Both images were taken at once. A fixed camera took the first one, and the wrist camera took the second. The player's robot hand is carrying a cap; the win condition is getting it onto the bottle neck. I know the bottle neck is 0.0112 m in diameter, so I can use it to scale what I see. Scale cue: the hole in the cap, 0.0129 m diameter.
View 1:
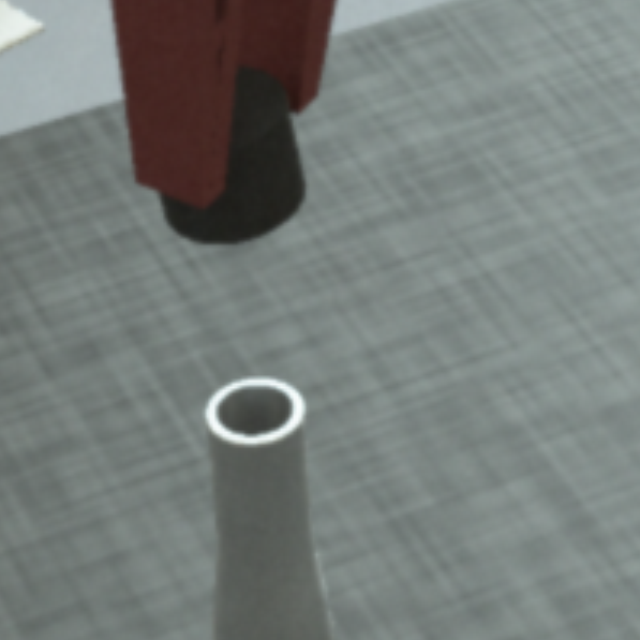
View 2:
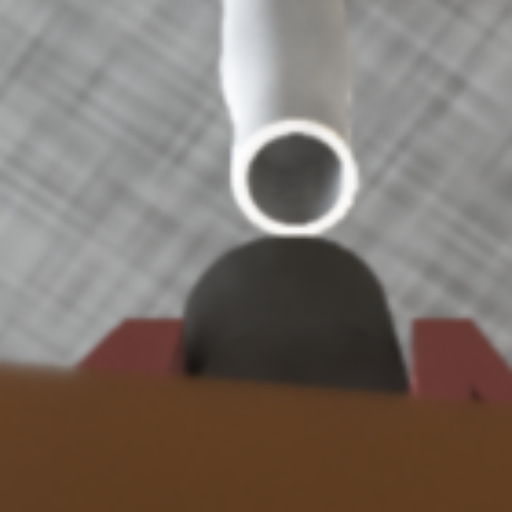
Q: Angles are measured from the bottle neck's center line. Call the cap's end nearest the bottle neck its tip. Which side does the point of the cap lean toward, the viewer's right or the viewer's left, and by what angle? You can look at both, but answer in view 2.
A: The viewer's left, 4°

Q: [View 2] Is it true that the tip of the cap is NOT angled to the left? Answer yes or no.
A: no

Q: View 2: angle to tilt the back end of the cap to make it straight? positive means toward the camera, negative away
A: +6°

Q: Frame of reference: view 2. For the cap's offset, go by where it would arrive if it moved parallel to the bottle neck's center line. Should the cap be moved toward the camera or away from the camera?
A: toward the camera

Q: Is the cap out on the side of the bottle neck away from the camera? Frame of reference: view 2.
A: Yes

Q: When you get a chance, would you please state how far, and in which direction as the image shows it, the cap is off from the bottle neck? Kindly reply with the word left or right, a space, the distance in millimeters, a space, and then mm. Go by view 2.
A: left 1.5 mm

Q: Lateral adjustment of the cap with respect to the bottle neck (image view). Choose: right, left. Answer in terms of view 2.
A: Right

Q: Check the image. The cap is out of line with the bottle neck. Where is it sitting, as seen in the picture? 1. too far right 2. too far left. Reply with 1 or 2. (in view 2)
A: 2
